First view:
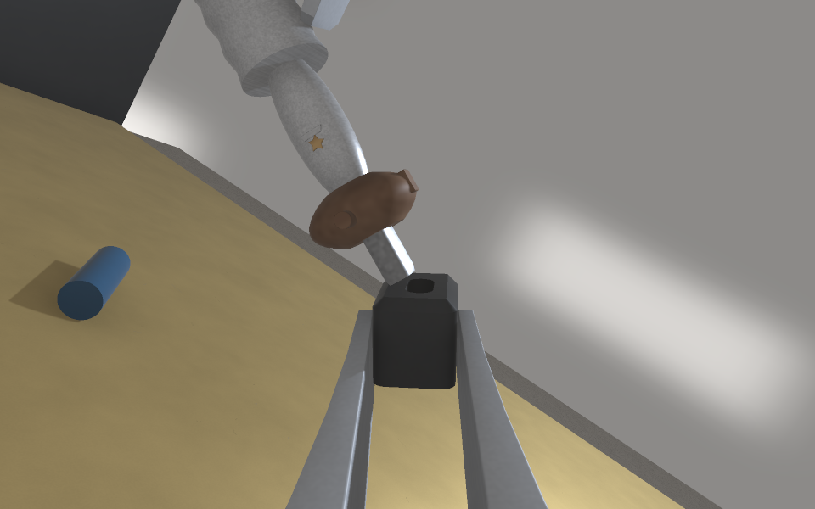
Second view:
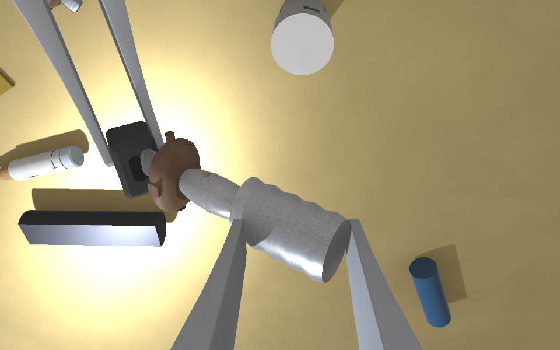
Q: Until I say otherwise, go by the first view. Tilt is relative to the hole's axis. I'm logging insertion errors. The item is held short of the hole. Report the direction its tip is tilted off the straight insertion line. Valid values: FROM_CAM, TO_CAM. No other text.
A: TO_CAM
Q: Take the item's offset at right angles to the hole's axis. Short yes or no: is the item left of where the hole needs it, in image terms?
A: Yes
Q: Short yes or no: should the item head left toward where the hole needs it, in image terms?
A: No
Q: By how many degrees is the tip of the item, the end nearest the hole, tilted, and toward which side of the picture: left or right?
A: 30° to the right
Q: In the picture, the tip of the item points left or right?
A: right
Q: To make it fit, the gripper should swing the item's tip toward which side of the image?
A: Left
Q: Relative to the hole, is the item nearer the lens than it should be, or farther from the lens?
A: Nearer
